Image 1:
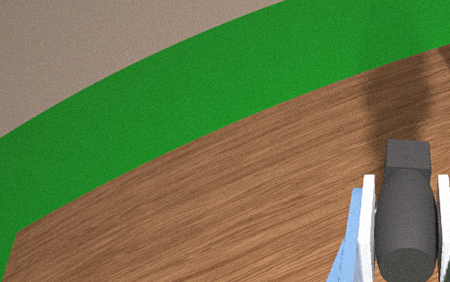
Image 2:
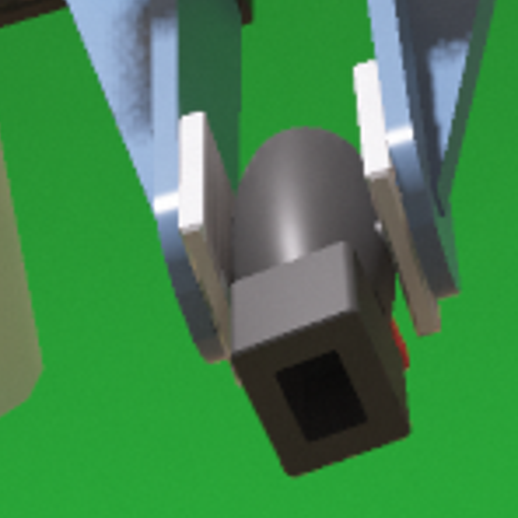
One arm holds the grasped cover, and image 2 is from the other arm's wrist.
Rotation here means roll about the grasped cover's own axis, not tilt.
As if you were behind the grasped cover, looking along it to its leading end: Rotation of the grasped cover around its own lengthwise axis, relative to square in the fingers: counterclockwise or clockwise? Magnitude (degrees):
Clockwise, 5.1 degrees
